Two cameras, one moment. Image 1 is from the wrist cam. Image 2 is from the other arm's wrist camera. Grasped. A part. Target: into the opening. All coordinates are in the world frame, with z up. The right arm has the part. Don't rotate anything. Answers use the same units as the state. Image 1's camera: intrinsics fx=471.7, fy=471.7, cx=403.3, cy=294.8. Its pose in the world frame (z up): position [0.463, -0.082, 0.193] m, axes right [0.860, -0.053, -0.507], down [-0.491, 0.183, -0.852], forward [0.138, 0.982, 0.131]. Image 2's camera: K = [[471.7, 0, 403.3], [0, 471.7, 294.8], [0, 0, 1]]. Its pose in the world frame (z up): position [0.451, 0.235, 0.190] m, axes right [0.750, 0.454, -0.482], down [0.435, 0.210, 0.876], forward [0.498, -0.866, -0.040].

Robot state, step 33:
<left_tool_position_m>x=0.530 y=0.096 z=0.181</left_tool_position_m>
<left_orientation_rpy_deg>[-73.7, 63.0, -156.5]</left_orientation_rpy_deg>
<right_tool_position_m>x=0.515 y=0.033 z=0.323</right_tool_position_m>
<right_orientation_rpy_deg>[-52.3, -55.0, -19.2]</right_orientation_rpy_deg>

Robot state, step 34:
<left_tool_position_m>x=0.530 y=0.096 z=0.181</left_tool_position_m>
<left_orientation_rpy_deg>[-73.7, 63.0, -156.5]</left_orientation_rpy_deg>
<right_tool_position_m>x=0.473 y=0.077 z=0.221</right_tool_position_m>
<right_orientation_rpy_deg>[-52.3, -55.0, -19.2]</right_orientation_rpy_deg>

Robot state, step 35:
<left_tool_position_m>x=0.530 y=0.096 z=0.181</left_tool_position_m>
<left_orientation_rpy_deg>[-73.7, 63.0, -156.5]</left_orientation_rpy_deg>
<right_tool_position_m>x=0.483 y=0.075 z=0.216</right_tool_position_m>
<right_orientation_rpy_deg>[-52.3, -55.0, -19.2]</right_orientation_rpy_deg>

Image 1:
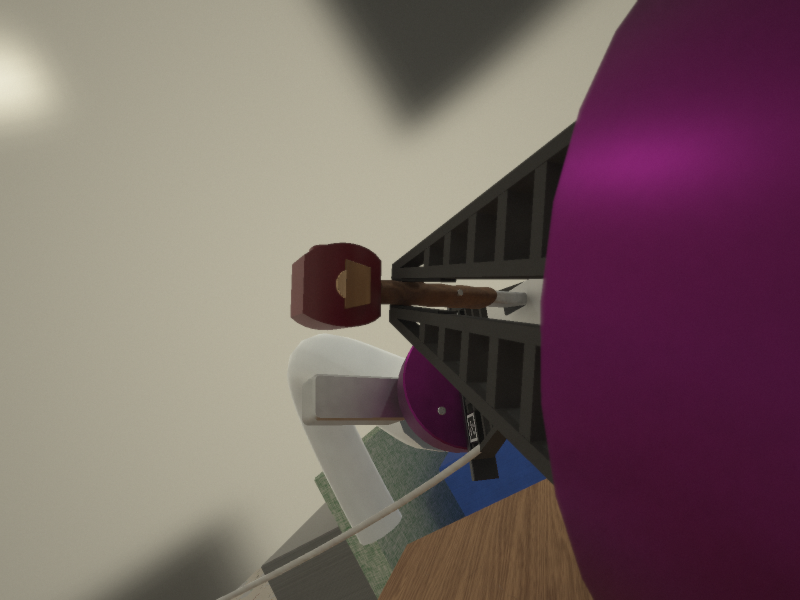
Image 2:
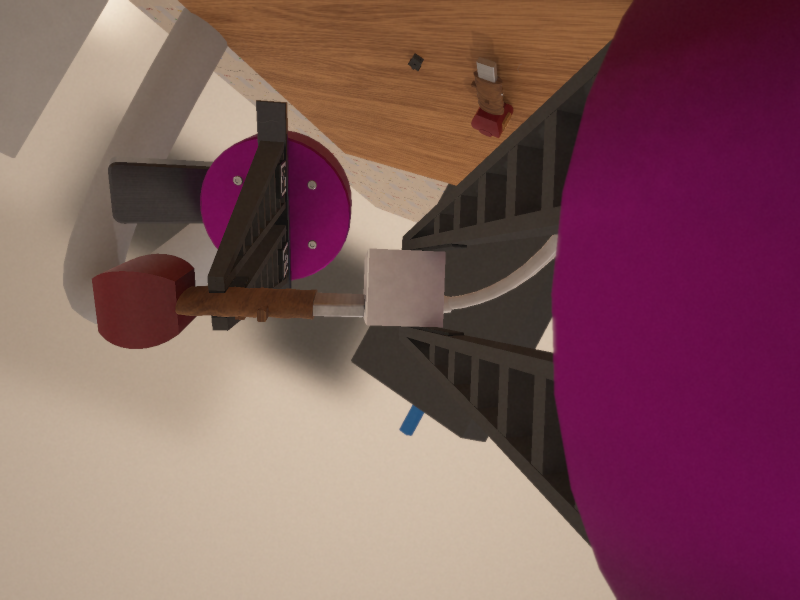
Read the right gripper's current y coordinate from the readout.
0.075
